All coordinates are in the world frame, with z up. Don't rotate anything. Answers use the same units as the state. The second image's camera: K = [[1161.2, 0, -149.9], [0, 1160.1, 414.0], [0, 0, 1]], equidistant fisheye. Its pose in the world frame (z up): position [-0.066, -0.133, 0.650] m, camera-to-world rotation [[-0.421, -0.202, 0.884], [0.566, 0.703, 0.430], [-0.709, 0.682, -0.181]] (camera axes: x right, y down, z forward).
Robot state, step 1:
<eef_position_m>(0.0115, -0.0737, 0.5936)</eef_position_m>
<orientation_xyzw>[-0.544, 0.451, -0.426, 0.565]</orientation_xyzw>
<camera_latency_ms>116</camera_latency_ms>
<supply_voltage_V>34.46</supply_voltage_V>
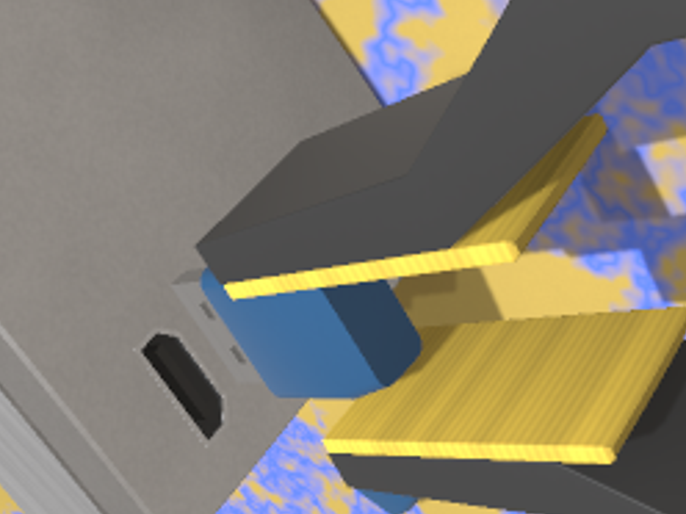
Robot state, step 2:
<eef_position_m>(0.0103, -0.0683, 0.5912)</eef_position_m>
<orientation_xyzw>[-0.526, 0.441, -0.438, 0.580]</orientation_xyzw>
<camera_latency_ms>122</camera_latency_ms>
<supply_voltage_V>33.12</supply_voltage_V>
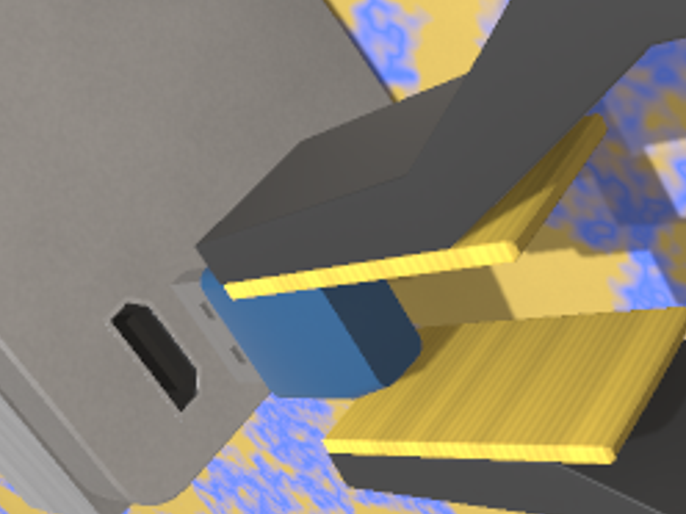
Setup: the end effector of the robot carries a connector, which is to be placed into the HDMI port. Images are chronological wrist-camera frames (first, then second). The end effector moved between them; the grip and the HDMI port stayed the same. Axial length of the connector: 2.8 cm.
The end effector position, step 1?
(0.0115, -0.0737, 0.5936)
